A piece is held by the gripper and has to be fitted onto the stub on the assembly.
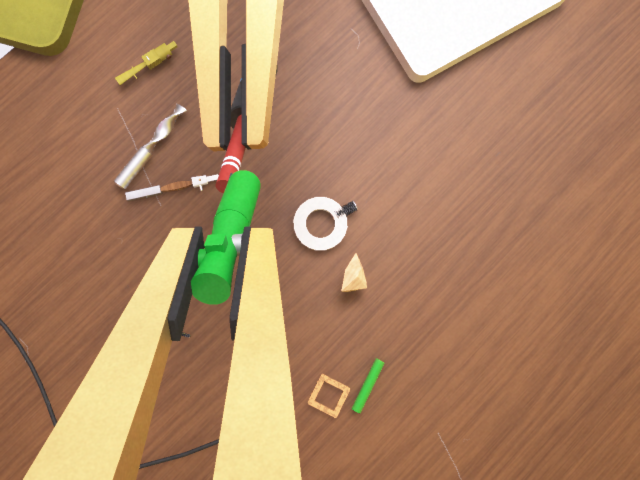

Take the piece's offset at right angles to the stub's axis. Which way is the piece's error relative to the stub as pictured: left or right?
Right
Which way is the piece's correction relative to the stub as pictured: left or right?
Left
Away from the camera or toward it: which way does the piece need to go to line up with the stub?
away
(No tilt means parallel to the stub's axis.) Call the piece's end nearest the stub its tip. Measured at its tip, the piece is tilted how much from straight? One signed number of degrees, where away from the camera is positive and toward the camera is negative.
+12°
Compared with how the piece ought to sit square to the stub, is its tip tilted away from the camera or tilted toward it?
Away from the camera
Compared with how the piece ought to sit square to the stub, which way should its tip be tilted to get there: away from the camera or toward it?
Toward it
